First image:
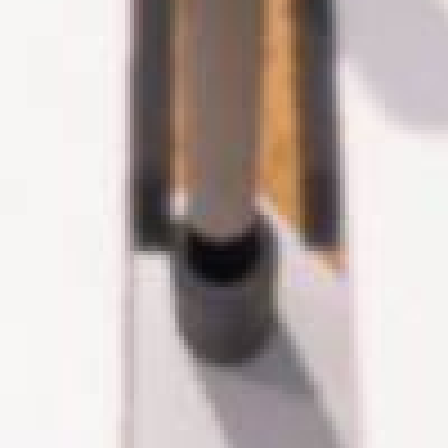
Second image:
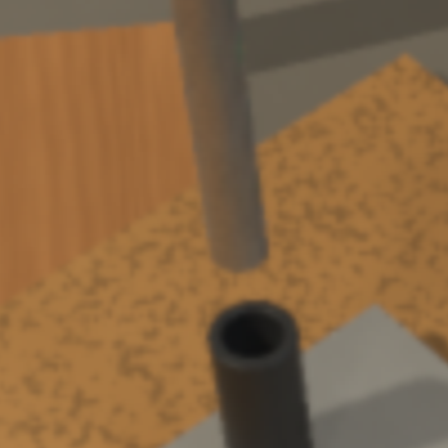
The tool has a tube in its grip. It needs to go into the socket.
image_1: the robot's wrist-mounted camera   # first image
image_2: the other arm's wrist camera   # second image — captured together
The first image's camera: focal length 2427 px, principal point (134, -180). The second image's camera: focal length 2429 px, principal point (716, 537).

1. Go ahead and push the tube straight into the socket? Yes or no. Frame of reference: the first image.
Yes. It's lined up and straight, so guide it straight in.
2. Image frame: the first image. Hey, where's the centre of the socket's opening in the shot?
(223, 248)
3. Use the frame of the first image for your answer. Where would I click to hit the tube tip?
(220, 203)
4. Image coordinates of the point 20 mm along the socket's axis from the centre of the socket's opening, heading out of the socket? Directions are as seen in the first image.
(222, 191)
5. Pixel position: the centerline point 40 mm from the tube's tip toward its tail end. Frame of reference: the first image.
(222, 62)
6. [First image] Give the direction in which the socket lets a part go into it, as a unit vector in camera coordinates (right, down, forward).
[0.04, 0.43, 0.90]
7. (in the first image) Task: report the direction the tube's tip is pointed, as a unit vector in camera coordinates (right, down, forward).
[0.03, 0.43, 0.90]
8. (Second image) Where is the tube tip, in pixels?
(239, 251)
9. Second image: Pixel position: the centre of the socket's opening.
(252, 332)
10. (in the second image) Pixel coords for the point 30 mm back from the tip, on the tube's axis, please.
(213, 67)
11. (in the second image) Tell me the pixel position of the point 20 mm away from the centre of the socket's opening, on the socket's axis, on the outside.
(237, 224)
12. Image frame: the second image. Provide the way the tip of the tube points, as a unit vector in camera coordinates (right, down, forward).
[-0.06, 0.59, 0.81]
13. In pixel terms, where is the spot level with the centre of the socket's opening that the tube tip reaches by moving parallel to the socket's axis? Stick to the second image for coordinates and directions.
(251, 333)
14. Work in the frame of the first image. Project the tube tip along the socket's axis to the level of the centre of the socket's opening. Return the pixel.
(221, 246)
